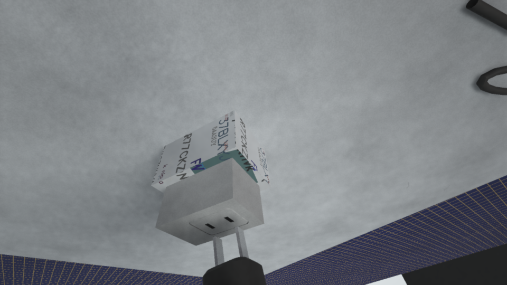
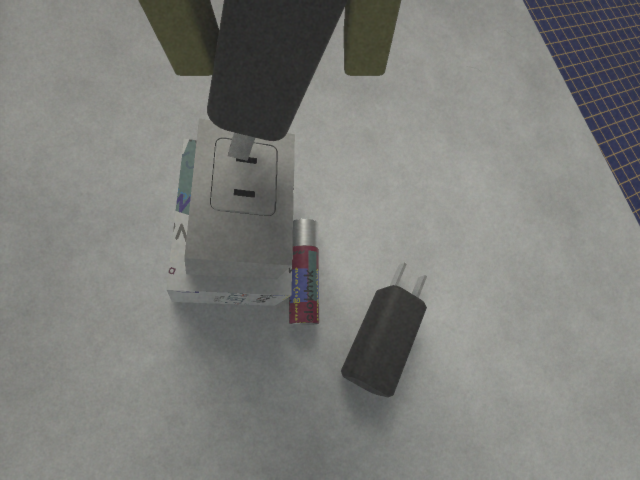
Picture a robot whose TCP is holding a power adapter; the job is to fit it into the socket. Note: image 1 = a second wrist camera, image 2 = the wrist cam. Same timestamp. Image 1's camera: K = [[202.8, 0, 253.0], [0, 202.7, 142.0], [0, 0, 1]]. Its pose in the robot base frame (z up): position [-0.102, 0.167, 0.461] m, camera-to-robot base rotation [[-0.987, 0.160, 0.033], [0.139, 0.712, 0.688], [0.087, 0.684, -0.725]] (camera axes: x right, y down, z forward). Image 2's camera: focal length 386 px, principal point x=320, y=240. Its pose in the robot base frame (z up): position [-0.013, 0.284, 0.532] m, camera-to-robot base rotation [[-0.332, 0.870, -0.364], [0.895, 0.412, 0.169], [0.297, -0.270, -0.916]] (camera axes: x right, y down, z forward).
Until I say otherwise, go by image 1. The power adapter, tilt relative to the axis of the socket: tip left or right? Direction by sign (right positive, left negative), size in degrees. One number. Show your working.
Tip at x=228, y=232
20 mm back along its center line: x=234, y=278
If it were straight, that would be at x=227, y=279
The difference has a component of 6.7 px right
At about 2.32 px/mm, that's 6.7 / 2.32 = 2.9 mm
Its rear end leans asin(2.9 / 20) = 8° that way, so its tip points left
Answer: -8
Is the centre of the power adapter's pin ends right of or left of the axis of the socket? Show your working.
Tip at x=228, y=232, socket at x=219, y=222
Gap along the axis ≈ 8.9 mm
Pushed straight in, it lands at x=228, y=216
Its miss has a component of 8.5 px right
Scale that way ≈ 1.85 px/mm
Offset = 8.5 / 1.85 = 4.6 mm
Answer: right
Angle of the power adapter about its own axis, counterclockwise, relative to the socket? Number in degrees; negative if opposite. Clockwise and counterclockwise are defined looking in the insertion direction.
-3
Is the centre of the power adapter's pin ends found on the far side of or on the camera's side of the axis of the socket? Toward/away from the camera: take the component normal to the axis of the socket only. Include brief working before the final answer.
Image 1: tip at x=228, y=232, socket at x=219, y=222
Image 2: tip at x=239, y=141, socket at x=245, y=176
Let g be the gap along the axis, d the offset away from image 1's camera, and s the offset to the right in image 1
s ≈ 4.6 mm
In image 1 it looks 4.8 mm out along the axis: 0.9 g + 0.43 d - 0.01 s = 4.8
In image 2 it looks -4.9 mm across the axis (right is positive): 0.92 d + 0.4 s = -4.9
Solving: g = 8.9 mm, d = -7.3 mm
Answer: camera's side
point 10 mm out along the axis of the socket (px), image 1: x=218, y=241
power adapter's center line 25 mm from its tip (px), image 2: x=256, y=85
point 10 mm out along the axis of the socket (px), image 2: x=249, y=163
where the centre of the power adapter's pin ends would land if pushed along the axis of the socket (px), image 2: x=236, y=154
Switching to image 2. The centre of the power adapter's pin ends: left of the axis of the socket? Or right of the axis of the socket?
left
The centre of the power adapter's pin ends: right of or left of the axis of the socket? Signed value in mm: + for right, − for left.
-4.6
